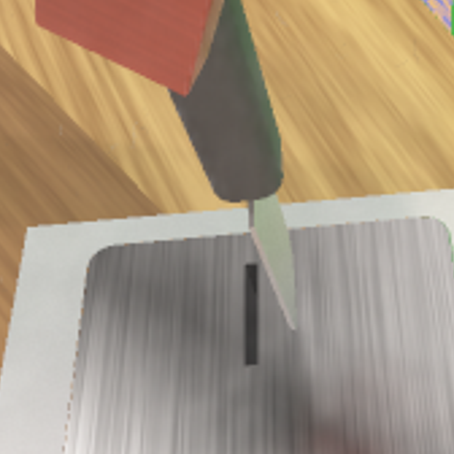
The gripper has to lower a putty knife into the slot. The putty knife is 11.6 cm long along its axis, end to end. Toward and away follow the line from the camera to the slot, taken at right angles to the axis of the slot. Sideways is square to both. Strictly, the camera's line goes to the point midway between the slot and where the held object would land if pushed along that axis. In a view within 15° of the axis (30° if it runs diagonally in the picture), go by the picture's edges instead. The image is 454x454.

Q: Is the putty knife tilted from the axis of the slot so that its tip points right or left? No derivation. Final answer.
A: right
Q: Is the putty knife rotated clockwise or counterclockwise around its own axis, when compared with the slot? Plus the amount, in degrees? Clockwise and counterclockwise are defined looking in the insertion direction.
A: counterclockwise, 1°
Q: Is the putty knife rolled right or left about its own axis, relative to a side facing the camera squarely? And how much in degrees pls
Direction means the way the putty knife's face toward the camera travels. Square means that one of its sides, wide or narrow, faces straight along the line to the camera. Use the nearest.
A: left, 14°
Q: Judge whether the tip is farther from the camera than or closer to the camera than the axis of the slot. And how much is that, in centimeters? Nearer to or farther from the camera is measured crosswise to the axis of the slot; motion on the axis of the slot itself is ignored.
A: farther, 0.12 cm
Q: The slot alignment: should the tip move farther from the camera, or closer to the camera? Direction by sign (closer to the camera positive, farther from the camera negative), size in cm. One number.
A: +0.12
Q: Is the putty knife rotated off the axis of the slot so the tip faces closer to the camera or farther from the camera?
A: farther
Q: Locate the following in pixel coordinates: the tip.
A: (294, 292)
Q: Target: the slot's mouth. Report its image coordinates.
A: (251, 312)
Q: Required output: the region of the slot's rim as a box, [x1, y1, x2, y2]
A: [244, 263, 258, 366]
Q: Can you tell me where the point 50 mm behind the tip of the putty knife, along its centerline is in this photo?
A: (248, 165)
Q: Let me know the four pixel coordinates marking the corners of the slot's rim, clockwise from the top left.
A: (244, 264), (258, 263), (258, 364), (244, 366)
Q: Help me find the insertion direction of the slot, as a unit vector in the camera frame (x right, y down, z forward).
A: [0.03, 0.48, 0.88]
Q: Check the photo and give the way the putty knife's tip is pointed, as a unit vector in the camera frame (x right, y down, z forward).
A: [0.05, 0.44, 0.90]
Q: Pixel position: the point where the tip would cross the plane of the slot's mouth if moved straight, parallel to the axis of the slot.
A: (294, 294)
